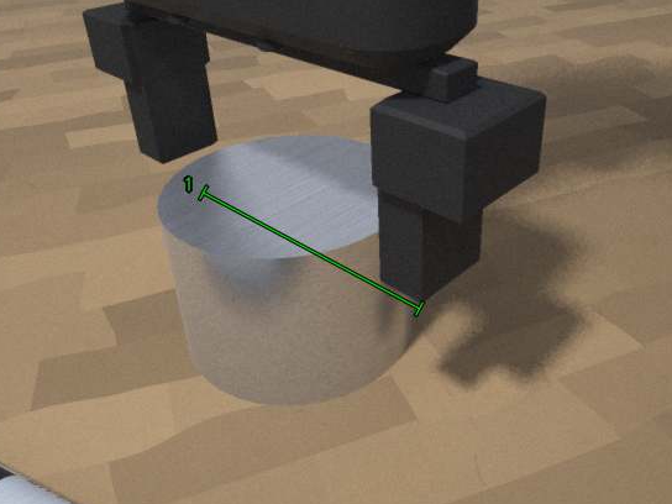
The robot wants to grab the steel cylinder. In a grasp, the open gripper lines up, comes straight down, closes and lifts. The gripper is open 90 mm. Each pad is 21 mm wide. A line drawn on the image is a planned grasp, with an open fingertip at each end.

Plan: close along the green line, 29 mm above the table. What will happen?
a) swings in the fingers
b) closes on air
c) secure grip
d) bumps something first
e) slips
c
